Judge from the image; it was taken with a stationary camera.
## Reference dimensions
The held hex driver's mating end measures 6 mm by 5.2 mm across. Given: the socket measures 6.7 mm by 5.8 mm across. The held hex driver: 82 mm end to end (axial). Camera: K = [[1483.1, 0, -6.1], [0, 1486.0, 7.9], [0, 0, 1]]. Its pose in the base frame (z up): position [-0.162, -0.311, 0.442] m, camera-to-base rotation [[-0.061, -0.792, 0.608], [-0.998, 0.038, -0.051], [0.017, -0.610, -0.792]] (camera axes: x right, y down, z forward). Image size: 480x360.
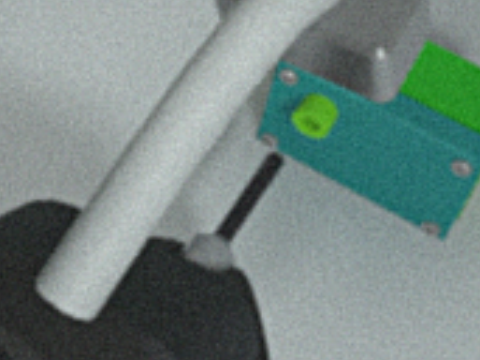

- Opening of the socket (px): [309, 124]
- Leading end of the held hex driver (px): [277, 156]
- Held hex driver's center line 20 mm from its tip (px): [245, 203]
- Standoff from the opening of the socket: 22.2 mm
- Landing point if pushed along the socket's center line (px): [309, 108]
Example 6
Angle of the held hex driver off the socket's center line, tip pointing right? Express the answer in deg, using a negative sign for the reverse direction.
0
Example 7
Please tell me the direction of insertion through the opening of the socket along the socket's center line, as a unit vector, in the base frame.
[0.79, -0.61, 0.00]
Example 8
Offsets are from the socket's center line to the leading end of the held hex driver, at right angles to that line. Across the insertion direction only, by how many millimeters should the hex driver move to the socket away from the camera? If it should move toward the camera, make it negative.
+7.4 mm
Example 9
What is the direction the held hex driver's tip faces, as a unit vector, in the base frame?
[0.78, -0.62, 0.04]
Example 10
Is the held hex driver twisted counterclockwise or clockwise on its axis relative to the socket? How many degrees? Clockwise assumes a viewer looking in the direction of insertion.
Hard to tell from this view: probably between 30 degrees clockwise and 33 degrees counterclockwise. I'd look again from closer, or from another side.
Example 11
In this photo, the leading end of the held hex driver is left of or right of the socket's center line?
Left
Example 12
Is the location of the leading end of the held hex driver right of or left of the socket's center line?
Left
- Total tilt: 3 degrees
